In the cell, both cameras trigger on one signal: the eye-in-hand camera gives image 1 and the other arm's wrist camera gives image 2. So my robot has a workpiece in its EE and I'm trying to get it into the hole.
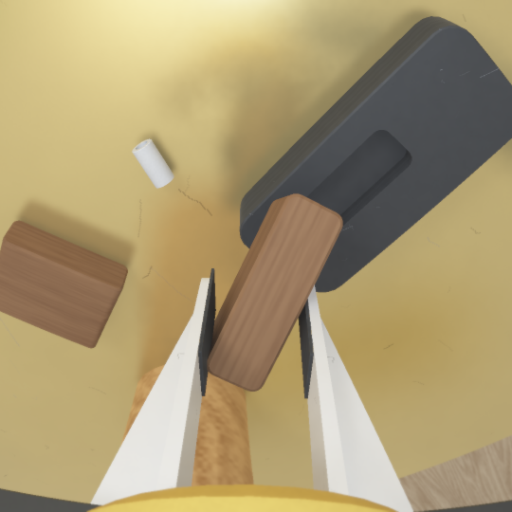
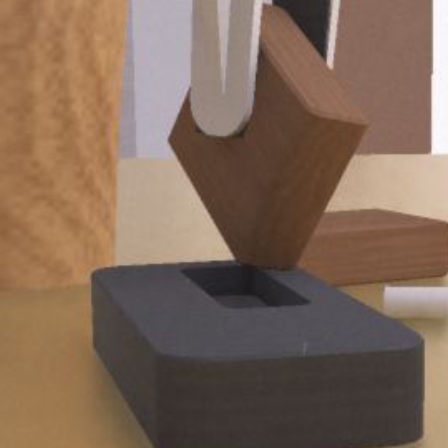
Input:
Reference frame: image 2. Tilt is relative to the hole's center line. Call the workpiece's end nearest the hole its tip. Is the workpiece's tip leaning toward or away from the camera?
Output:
It's leaning away from the camera.

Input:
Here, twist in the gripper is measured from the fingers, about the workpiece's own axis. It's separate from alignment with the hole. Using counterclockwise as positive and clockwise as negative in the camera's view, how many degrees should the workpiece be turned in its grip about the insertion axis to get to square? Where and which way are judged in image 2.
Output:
+25°

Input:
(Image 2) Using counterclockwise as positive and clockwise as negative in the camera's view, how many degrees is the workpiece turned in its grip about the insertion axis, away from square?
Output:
-25°

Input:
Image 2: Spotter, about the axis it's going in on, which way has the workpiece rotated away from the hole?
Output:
Counterclockwise

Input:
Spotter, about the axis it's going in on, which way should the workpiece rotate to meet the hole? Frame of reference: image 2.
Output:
Clockwise

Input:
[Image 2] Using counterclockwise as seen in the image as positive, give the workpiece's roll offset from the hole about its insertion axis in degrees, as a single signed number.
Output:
13

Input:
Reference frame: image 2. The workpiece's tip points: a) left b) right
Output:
a

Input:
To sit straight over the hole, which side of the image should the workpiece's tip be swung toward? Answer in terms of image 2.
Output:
Right

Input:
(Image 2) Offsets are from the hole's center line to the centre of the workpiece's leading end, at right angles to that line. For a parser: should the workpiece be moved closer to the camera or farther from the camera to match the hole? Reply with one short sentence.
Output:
It should be moved closer to the camera.

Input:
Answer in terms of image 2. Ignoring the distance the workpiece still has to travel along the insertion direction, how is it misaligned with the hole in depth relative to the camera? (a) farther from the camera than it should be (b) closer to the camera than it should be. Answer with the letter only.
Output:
a

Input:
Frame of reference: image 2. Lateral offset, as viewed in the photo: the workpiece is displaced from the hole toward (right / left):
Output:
Left

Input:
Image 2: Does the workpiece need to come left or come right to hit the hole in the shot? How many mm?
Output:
Right, 2 mm

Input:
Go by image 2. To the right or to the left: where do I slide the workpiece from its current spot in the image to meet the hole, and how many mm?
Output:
To the right, 2 mm
